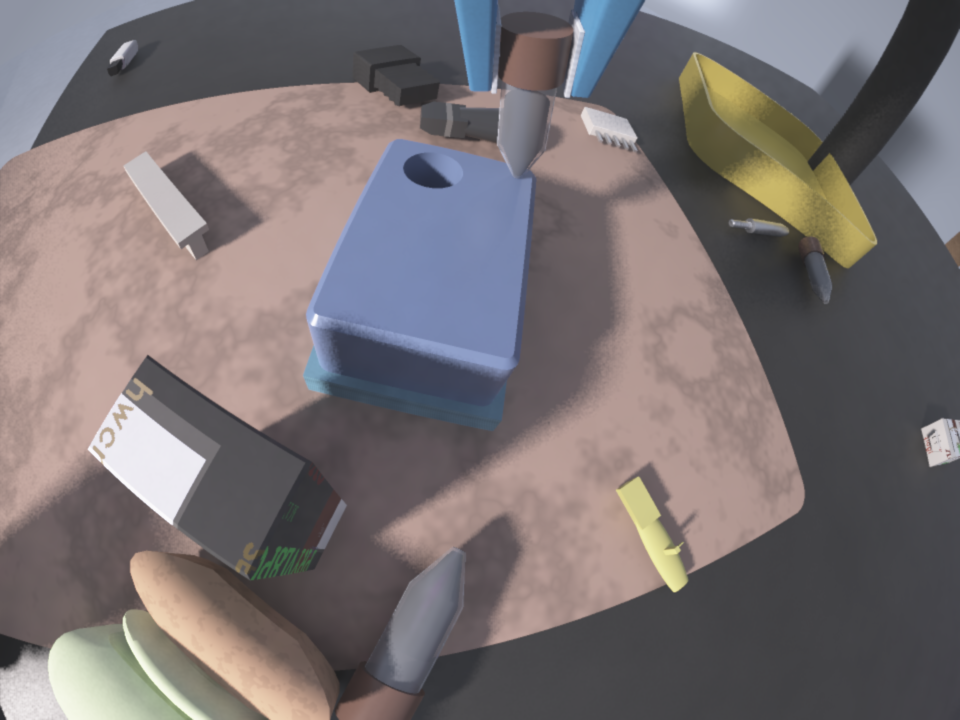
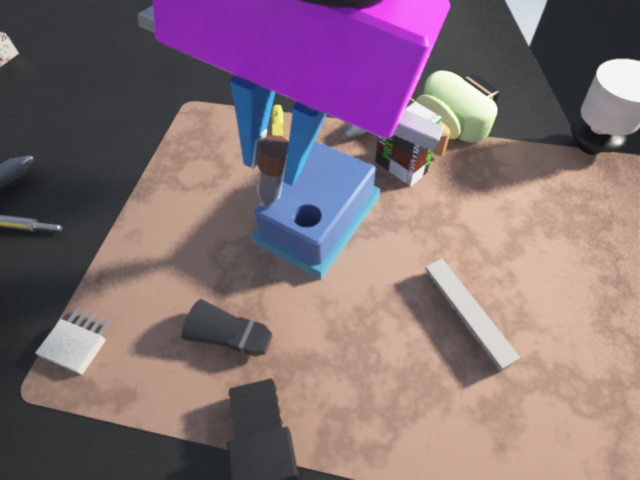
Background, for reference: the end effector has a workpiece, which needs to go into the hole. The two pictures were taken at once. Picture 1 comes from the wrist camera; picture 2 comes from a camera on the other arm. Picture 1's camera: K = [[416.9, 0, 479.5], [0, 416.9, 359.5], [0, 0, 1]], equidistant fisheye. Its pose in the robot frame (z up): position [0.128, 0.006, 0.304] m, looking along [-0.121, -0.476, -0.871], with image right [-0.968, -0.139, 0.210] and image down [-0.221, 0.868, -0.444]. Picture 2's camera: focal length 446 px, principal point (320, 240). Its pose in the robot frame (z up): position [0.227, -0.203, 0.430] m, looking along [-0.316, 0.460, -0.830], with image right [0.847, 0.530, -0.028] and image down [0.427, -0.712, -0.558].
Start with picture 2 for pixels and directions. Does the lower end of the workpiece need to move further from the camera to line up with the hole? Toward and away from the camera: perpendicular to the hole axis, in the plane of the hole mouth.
No
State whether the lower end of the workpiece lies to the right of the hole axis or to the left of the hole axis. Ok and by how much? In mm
Left, 21.3 mm
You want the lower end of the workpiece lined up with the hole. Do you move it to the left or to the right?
Right
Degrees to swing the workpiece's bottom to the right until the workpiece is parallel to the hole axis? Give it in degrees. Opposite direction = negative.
12
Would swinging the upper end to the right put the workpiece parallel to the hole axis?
No
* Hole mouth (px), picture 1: (433, 169)
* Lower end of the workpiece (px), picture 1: (517, 174)
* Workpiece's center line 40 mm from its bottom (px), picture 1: (533, 47)
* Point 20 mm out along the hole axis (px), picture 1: (445, 105)
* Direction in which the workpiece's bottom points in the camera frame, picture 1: [-0.02, 0.36, 0.93]
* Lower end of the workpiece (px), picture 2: (266, 206)
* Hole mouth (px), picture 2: (307, 215)
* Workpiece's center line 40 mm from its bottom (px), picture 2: (274, 155)
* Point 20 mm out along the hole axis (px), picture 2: (305, 192)
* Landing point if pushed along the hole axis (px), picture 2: (266, 207)
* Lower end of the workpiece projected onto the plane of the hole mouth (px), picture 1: (517, 176)
